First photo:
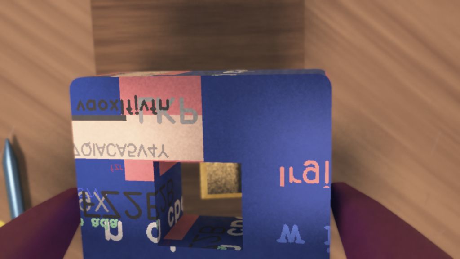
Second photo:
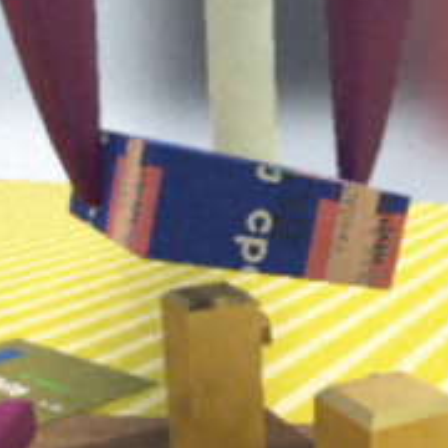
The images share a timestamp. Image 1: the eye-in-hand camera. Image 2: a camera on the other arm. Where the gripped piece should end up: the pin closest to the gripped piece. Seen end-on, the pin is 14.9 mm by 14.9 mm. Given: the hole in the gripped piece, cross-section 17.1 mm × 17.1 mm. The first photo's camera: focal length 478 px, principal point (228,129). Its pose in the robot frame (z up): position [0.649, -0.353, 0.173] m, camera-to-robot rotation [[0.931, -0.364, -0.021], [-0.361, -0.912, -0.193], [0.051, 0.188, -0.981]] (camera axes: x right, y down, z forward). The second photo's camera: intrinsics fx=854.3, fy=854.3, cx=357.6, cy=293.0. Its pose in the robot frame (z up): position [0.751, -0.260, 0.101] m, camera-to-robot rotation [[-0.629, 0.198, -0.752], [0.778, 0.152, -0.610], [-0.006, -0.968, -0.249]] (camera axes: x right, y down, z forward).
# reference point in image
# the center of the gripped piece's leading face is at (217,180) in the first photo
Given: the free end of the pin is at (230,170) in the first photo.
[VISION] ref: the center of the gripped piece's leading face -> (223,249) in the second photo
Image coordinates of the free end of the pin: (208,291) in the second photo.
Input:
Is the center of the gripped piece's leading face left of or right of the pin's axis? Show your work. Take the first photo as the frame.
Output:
Leading end at (217,180), pin at (230,170)
Gap along the axis ≈ 7.8 mm
Pushed straight on, it lands at (216,170)
Its miss has a component of 14.1 px left
Scale that way ≈ 4.11 px/mm
Offset = 14.1 / 4.11 = 3.4 mm
=> left
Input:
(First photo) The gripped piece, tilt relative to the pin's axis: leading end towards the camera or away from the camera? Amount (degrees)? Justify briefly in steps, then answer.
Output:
Leading end at (217,180)
10 mm back along its center line: (207,193)
If it were straight, that would be at (219,194)
The difference has a component of 2.3 px towards the camera
At about 4.63 px/mm, that's 2.3 / 4.63 = 0.5 mm
Its back end leans asin(0.5 / 10) = 3° that way, so its leading end points away from the camera
=> 3° away
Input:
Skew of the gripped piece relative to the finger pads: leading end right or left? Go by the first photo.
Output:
right
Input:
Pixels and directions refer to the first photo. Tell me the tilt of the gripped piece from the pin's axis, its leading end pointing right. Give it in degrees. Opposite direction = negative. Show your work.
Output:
Leading end at (217,180)
10 mm back along its center line: (207,193)
If it were straight, that would be at (219,194)
The difference has a component of 11.4 px left
At about 4.84 px/mm, that's 11.4 / 4.84 = 2.4 mm
Its back end leans asin(2.4 / 10) = 14° that way, so its leading end points right
=> +14
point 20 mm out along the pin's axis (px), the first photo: (236,197)
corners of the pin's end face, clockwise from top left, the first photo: (205,147), (254,145), (255,192), (207,194)
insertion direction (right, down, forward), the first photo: [-0.05, -0.19, 0.98]
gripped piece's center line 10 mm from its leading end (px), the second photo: (233,199)
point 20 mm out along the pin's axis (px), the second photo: (203,189)
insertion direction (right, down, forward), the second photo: [0.01, 0.97, 0.25]
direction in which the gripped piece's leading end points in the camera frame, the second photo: [-0.21, 0.97, 0.14]
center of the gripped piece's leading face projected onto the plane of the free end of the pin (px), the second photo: (225,288)
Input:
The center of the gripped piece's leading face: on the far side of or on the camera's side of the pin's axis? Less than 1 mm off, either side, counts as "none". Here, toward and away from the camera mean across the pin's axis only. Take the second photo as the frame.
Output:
far side
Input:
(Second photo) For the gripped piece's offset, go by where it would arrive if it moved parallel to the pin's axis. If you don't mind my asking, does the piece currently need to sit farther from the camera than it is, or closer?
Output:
closer
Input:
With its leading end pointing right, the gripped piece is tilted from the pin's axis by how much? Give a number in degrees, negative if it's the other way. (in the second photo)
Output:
-13
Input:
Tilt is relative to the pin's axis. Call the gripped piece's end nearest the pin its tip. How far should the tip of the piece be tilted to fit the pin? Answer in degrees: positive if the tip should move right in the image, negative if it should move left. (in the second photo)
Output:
+13°
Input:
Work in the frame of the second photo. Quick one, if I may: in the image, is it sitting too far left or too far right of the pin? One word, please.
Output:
right
